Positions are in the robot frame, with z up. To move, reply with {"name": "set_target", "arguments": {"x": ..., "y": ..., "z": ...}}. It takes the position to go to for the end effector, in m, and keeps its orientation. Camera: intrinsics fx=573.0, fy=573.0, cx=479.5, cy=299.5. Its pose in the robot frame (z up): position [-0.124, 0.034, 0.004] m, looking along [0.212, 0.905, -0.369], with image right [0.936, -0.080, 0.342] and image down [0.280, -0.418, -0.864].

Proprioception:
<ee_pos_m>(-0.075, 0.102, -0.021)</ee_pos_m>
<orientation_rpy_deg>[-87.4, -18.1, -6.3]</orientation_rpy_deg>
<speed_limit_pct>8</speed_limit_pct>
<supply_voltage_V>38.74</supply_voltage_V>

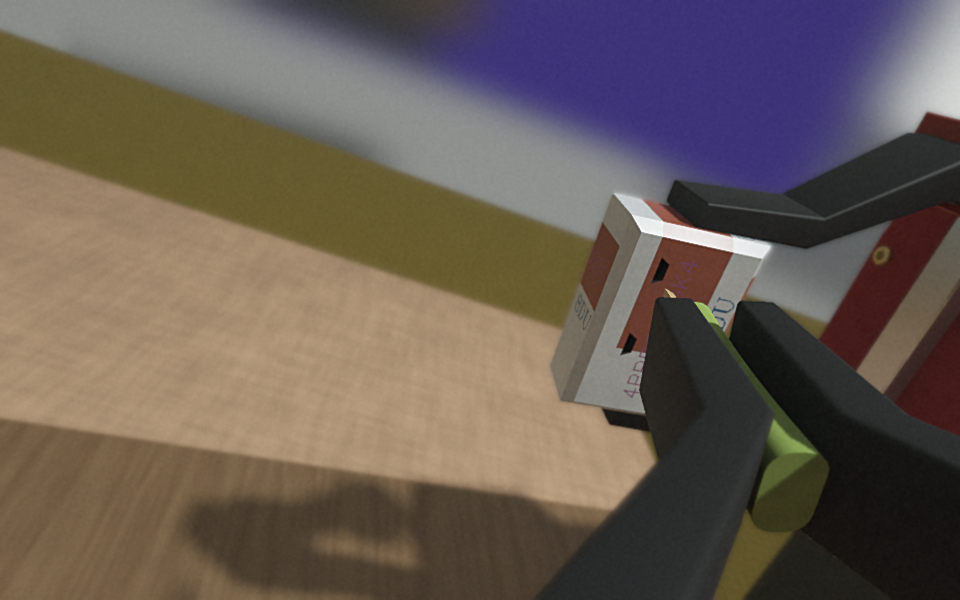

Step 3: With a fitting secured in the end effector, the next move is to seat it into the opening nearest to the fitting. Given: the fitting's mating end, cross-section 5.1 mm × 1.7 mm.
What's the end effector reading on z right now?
-0.021

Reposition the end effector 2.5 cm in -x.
{"name": "set_target", "arguments": {"x": -0.100, "y": 0.102, "z": -0.021}}
